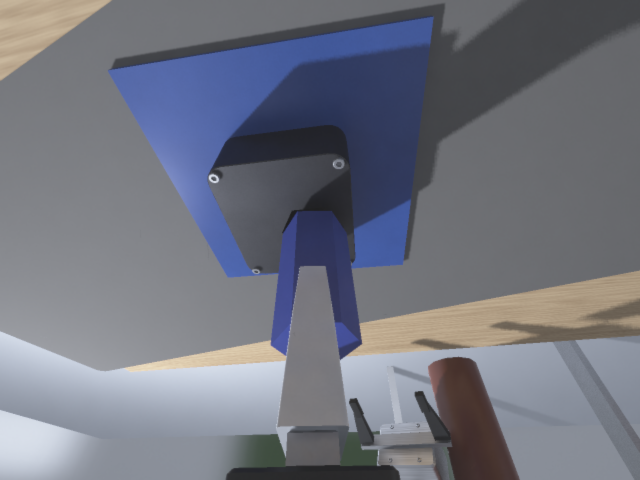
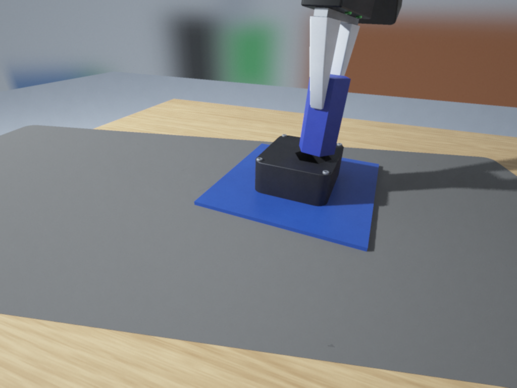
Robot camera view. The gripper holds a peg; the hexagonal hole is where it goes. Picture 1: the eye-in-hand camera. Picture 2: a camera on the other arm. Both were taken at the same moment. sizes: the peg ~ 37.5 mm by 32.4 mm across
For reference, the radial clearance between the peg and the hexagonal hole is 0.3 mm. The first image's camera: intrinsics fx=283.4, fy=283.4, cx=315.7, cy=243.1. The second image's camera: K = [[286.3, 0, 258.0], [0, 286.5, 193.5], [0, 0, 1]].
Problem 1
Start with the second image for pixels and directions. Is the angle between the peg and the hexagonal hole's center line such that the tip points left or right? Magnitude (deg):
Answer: left, 3 degrees

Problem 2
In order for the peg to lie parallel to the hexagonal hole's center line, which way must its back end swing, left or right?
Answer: left

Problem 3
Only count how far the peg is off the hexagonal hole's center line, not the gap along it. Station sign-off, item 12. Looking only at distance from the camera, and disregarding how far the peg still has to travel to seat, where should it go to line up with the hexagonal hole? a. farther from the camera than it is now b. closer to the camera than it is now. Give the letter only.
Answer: b

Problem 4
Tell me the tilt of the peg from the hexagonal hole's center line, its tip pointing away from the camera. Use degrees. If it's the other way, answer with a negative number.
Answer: -2

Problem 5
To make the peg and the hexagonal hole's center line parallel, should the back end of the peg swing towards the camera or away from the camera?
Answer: towards

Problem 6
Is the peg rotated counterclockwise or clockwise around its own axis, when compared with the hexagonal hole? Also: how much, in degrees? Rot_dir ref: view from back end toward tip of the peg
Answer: clockwise, 8 degrees

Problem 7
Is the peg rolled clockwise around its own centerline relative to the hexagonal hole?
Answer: yes

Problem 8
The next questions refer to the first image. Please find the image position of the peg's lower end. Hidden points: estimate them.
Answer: (314, 233)

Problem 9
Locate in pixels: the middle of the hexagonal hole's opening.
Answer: (312, 230)

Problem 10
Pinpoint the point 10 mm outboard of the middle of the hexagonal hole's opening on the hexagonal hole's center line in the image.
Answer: (312, 241)

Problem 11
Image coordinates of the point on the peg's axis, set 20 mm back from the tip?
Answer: (315, 257)

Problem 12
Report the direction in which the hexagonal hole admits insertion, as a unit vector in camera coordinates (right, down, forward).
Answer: [0.02, -0.71, 0.70]

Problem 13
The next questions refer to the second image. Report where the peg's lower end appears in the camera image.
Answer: (316, 149)

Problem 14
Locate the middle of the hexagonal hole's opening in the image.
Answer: (313, 156)

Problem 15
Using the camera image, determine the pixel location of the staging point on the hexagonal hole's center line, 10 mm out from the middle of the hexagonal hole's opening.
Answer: (314, 146)

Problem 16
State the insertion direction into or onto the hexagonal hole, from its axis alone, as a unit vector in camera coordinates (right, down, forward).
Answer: [-0.03, 0.86, 0.51]

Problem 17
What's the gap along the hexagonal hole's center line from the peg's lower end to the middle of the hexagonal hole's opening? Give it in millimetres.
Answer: 6.1 mm

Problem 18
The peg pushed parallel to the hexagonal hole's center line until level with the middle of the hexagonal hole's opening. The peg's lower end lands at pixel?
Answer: (315, 155)

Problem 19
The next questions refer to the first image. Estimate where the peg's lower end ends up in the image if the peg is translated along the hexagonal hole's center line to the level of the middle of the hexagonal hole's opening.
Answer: (314, 226)

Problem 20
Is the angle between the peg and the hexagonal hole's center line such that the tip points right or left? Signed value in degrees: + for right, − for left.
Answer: -2

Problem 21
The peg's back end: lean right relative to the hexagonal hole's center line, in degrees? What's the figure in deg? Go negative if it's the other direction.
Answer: +2
